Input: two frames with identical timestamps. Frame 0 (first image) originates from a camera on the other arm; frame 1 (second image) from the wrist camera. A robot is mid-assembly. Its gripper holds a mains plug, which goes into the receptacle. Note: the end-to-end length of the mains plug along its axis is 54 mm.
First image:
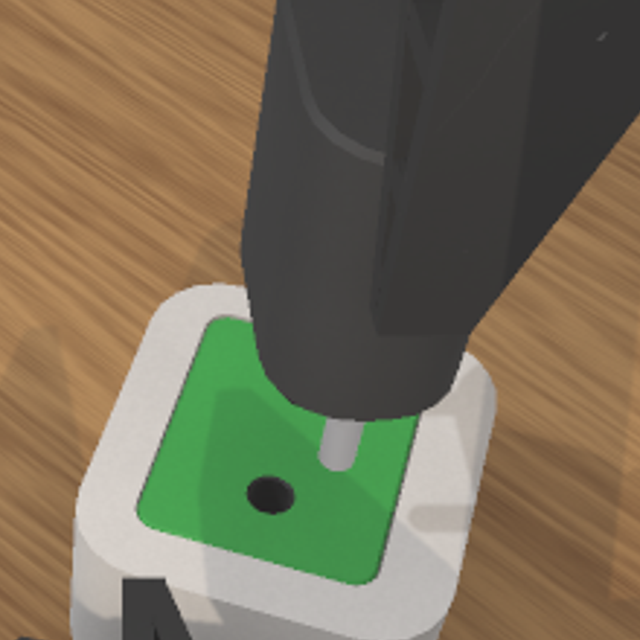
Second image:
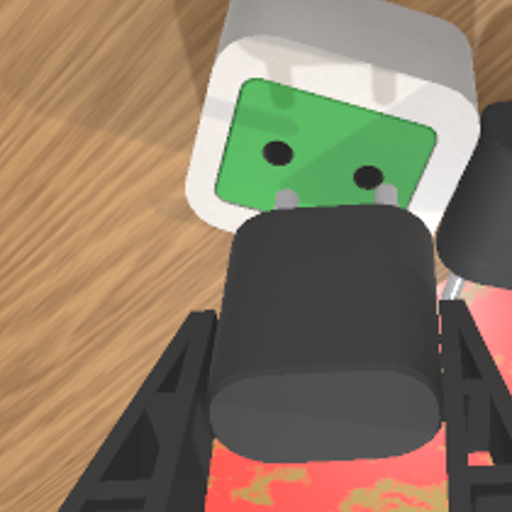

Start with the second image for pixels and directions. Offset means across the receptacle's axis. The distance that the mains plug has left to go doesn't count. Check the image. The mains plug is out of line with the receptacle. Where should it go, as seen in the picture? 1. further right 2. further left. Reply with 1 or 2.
2
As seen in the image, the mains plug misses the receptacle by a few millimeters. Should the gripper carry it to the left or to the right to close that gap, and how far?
To the left, 3.0 mm
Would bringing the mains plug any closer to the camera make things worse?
Yes
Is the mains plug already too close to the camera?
Yes
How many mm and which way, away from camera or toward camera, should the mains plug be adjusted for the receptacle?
2.8 mm away from the camera.
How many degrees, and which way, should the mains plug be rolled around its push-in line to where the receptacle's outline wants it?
22° clockwise.
